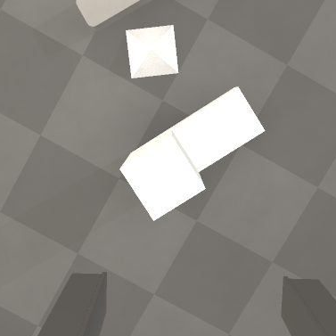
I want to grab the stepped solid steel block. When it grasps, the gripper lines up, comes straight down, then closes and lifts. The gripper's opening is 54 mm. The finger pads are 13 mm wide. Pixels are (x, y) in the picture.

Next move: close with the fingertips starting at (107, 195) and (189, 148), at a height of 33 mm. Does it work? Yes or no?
Yes
